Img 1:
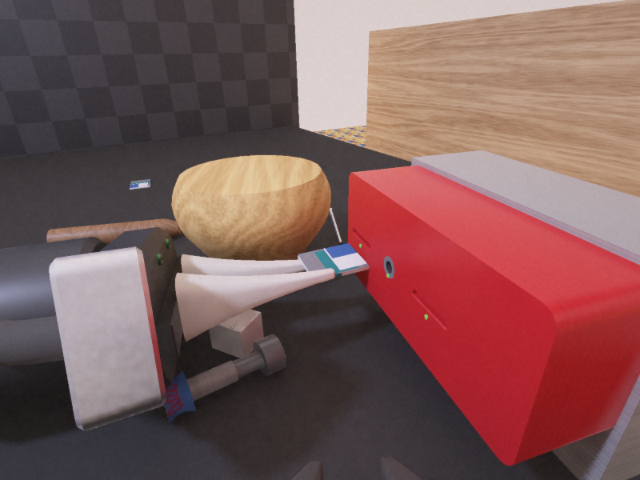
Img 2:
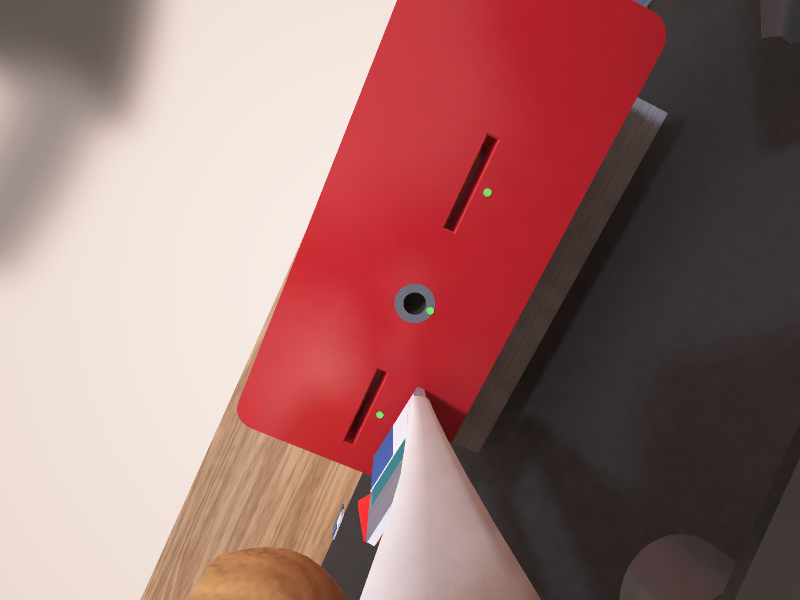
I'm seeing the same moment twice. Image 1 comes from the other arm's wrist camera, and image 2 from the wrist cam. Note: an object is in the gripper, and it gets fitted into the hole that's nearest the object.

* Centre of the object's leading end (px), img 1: x=358, y=255
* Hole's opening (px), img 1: x=361, y=238
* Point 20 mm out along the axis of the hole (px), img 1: x=326, y=243
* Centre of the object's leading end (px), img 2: x=398, y=423
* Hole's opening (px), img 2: x=365, y=408
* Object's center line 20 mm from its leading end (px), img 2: x=400, y=462
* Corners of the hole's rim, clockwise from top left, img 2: x=378, y=369, x=387, y=373, x=352, y=445, x=344, y=441
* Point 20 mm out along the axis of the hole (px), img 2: x=355, y=452
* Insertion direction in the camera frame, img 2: [0.00, -0.21, 0.98]
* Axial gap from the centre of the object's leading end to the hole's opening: 1.5 mm
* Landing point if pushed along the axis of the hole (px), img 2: x=398, y=420
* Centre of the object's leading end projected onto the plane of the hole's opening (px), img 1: x=361, y=255

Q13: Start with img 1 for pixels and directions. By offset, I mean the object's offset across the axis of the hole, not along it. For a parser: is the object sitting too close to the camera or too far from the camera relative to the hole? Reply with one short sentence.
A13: It is too far from the camera.

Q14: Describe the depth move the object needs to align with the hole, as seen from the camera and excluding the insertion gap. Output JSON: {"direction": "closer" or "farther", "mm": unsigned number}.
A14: {"direction": "closer", "mm": 4.5}

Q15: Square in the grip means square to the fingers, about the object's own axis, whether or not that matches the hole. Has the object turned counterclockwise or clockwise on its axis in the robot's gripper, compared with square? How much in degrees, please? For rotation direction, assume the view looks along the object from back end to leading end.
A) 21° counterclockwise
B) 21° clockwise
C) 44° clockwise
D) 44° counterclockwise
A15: B

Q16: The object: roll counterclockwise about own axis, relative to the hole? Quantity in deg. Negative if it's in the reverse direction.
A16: -7

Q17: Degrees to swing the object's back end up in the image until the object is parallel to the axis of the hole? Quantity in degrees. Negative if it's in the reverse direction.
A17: 3

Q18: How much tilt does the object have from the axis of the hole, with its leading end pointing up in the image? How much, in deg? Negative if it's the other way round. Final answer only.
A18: 3

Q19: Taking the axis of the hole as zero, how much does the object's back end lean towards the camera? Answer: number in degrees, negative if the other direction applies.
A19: 6

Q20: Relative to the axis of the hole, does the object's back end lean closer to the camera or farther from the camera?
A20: Closer
